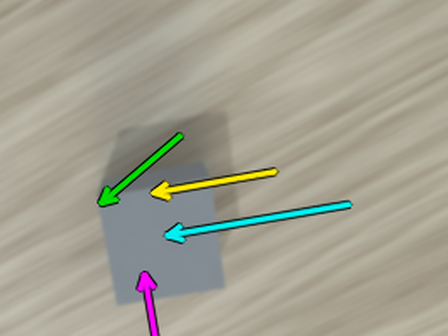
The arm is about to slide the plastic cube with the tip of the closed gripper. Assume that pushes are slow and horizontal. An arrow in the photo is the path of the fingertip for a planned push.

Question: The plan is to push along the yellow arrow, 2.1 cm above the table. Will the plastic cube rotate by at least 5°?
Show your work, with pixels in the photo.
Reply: The push goes from (274, 171) to (154, 193).
In the photo, it goes mostly left.
The center of mass is at (161, 231).
The push's line passes above the center of mass.
Pushing left, above the center of mass, turns it counterclockwise.
Answer: Yes.
